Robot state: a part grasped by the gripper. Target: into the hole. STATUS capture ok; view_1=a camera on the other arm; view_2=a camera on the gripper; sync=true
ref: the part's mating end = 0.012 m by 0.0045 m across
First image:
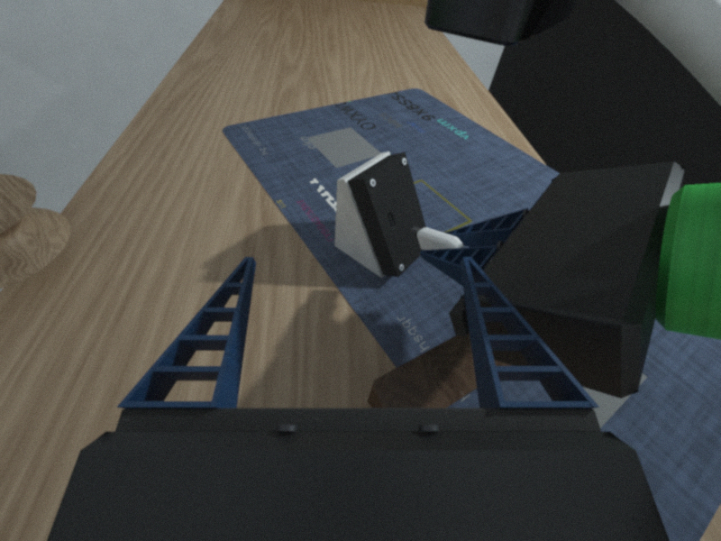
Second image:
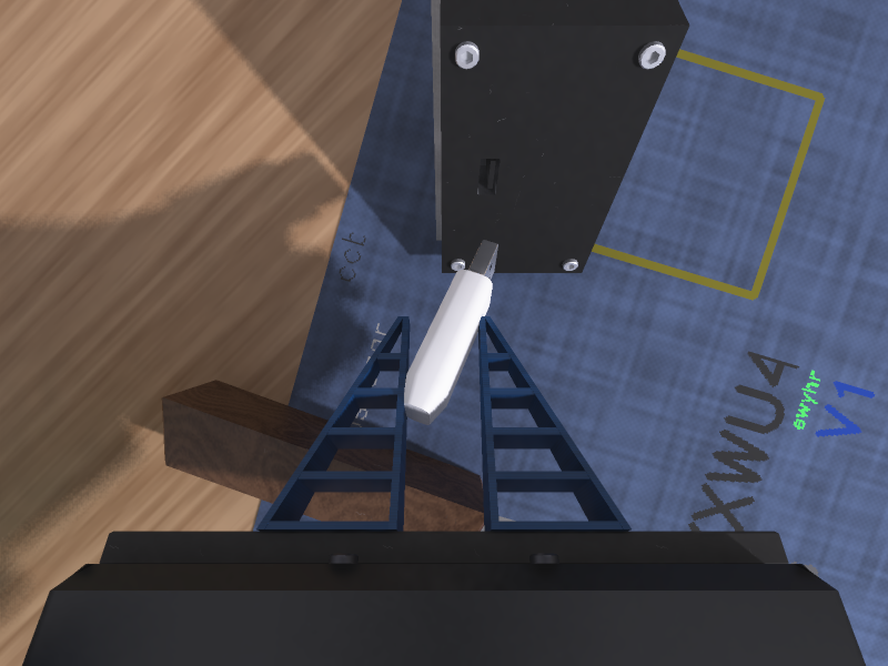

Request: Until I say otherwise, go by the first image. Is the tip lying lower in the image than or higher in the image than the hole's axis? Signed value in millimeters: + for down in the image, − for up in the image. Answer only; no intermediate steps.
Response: 10.2
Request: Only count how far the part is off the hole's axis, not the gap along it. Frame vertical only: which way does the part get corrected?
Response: Toward the top
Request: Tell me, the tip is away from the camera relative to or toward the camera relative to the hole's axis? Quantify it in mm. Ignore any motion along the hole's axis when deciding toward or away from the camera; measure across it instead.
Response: away, 6.2 mm
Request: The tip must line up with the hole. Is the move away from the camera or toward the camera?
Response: toward
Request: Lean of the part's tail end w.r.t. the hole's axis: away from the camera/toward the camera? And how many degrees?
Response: toward, 20°
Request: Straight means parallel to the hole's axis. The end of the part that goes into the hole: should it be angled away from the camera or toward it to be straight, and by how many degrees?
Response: Toward the camera, 20°
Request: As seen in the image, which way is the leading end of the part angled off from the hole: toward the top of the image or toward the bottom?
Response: top
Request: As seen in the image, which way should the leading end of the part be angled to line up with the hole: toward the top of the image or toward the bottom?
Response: bottom
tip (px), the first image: (414, 235)
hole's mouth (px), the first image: (391, 220)
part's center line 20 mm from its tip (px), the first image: (431, 241)
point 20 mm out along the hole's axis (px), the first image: (413, 220)
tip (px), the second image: (488, 255)
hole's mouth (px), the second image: (488, 177)
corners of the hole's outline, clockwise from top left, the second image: (480, 158), (500, 158), (495, 194), (477, 194)
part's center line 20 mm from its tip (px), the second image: (463, 312)
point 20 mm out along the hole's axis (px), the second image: (492, 234)
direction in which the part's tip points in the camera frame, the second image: [0.37, -0.80, 0.47]
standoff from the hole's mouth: 17.1 mm
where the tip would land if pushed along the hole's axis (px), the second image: (486, 209)
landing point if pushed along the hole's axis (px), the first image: (396, 234)
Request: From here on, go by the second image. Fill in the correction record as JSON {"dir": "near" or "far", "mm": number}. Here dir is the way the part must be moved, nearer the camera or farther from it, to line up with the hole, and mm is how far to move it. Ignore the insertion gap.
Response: {"dir": "near", "mm": 11.9}
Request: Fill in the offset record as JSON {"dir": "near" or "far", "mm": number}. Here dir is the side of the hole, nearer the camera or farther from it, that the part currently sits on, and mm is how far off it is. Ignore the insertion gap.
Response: {"dir": "far", "mm": 11.9}
